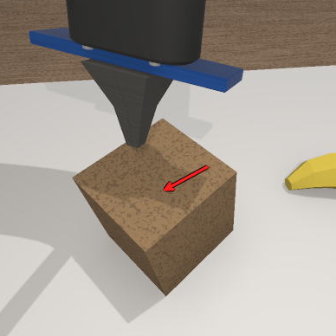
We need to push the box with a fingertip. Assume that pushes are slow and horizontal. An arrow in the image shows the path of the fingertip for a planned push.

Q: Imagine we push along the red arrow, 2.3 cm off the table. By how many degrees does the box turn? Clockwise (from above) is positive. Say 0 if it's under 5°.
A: -22
